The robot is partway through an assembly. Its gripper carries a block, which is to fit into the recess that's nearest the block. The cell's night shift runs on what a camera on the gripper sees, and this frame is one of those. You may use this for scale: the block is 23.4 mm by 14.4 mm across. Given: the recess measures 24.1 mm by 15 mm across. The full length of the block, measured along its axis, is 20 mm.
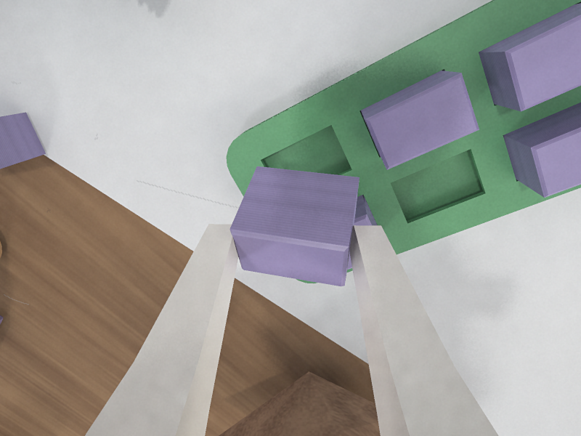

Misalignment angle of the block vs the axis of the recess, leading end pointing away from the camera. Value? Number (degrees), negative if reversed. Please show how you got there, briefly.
If it were straight, the block would be seen about 20° from end-on
It's seen about 47° from end-on
Its tail end leans 47 - 20 = 27° away from the camera, so its leading end points towards the camera
=> -27

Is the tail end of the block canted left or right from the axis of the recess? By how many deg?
Left, 2°

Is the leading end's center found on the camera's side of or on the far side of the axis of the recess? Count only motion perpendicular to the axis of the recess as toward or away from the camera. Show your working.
Leading end at [308, 191], recess at [305, 164]
Gap along the axis ≈ 25.7 mm
Pushed straight in, it lands at [313, 163]
Its miss has a component of 3.2 px towards the camera
Scale that way ≈ 3.17 px/mm
Offset = 3.2 / 3.17 = 1.0 mm
=> Camera's side

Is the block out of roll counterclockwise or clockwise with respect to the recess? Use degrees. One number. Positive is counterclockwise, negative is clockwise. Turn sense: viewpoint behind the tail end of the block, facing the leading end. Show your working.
Across its leading end, its midline runs from [264, 186] to [354, 197]
Matched to the recess, that would run from [271, 201] to [349, 180]
So it's rolled about 28° clockwise
=> -28

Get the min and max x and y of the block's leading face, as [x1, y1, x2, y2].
[261, 166, 356, 215]

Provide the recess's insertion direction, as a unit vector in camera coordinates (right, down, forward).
[0.11, -0.41, 0.91]
